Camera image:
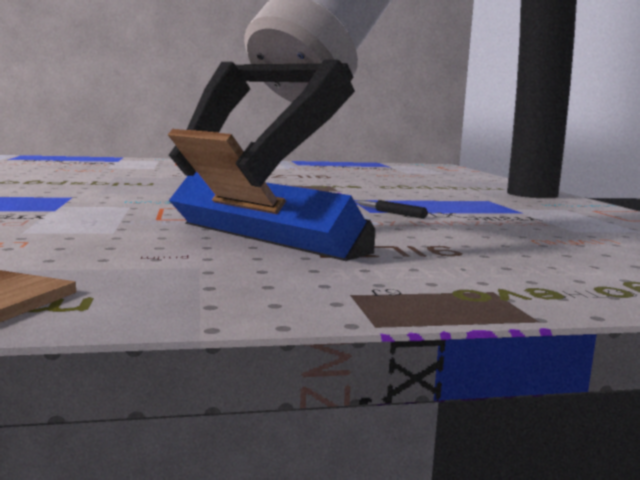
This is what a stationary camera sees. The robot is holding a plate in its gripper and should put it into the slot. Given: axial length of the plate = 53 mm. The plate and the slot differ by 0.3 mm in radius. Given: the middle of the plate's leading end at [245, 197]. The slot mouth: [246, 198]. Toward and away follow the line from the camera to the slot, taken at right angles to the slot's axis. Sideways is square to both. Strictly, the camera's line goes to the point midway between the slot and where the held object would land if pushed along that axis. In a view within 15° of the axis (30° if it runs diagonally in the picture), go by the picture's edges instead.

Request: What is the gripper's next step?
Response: It's lined up and straight, so push it straight in.
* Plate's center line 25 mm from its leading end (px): [224, 169]
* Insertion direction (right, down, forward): [0.41, 0.60, 0.68]
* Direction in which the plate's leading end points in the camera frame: [0.41, 0.60, 0.68]
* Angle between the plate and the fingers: 90°
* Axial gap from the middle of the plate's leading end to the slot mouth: 1.3 mm
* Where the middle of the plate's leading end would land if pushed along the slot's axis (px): [246, 198]
